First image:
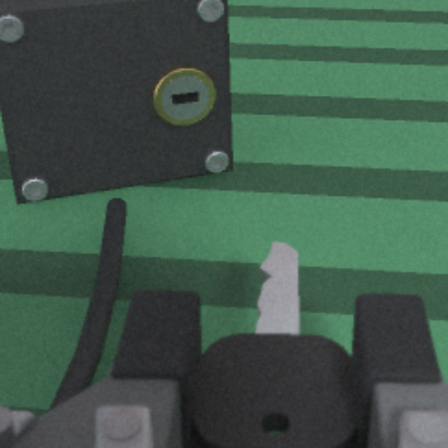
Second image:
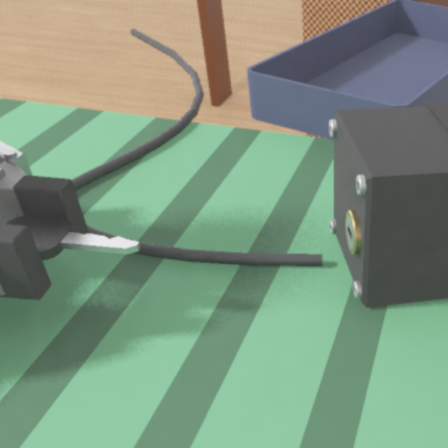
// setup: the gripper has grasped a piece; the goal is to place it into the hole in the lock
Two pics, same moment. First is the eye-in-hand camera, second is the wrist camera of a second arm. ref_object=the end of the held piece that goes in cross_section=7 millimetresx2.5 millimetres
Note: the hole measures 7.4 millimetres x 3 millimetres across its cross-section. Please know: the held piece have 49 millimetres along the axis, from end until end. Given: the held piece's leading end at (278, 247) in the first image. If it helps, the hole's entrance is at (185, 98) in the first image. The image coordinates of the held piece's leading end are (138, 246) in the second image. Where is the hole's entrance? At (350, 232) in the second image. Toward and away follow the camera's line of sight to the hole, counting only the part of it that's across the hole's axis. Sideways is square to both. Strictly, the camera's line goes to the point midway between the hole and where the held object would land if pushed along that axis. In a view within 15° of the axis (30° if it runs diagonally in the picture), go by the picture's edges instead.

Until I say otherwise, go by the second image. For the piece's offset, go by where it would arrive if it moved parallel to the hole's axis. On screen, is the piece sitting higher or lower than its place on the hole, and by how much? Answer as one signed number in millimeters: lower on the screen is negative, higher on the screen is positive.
+1.2 mm
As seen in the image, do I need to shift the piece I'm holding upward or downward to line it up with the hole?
downward
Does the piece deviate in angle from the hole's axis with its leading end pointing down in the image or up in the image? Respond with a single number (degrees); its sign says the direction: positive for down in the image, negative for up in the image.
9
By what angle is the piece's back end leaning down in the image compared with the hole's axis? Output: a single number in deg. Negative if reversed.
-9
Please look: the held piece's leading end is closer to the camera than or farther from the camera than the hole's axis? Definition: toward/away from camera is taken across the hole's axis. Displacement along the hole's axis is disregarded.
closer
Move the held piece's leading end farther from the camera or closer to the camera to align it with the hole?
farther
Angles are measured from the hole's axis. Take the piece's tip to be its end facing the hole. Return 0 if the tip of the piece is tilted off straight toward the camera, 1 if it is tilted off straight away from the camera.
0
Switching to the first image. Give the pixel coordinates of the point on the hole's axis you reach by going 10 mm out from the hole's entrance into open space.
(193, 113)
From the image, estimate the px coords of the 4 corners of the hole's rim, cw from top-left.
(171, 94), (198, 91), (199, 101), (172, 104)
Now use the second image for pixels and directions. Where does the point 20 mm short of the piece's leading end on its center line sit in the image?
(82, 241)
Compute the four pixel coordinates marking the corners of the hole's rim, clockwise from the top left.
(348, 224), (352, 234), (351, 240), (347, 230)
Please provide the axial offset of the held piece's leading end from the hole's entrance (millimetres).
77.8
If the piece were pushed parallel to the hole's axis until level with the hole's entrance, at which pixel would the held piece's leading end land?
(351, 229)
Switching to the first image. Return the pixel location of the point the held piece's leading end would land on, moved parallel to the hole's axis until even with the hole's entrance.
(192, 88)
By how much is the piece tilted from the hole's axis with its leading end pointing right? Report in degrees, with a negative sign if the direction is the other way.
17
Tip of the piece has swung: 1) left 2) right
2
